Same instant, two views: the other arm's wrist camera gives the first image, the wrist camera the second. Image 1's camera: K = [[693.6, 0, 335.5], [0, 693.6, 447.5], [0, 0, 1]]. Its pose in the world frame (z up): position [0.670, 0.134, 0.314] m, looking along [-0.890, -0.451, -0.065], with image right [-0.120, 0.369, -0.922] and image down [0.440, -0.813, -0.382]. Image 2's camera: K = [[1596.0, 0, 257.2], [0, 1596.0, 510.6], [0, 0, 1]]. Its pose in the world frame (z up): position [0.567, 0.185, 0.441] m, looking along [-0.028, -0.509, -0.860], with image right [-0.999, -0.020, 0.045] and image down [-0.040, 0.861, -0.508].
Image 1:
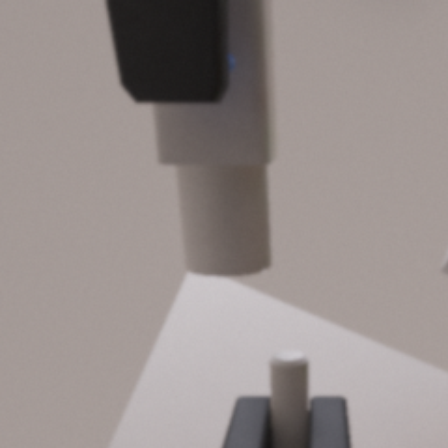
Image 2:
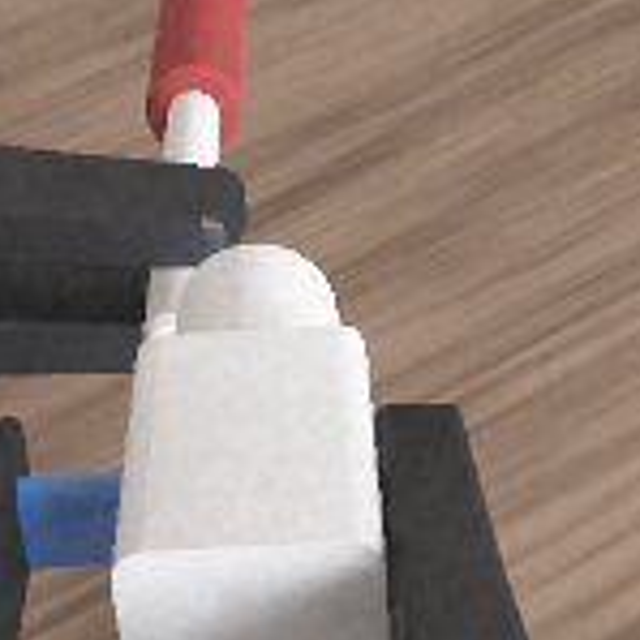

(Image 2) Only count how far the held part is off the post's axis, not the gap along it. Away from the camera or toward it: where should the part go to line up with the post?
Away from it

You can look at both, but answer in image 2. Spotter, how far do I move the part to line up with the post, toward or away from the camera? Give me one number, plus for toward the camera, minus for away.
-10.5 mm

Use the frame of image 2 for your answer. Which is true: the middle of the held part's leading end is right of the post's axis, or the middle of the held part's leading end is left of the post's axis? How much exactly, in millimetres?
7.2 mm right

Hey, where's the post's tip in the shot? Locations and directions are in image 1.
(288, 355)

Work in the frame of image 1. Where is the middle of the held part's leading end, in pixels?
(228, 267)

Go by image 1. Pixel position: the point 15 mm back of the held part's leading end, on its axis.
(221, 163)

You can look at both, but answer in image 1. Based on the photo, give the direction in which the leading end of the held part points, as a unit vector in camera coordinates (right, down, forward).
[0.00, 0.90, 0.44]

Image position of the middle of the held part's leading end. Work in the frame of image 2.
(256, 313)

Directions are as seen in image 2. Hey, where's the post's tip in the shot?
(174, 344)

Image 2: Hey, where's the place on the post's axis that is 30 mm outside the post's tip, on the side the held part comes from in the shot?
(158, 544)

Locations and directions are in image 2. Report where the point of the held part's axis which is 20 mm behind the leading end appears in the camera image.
(255, 450)

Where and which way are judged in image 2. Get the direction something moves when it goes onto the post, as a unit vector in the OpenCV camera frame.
[0.00, -0.61, 0.79]

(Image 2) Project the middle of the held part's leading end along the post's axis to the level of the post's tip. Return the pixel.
(256, 249)

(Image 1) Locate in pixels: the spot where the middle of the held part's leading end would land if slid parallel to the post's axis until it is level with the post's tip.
(233, 338)

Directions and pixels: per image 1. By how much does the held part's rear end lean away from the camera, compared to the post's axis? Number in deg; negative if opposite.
0
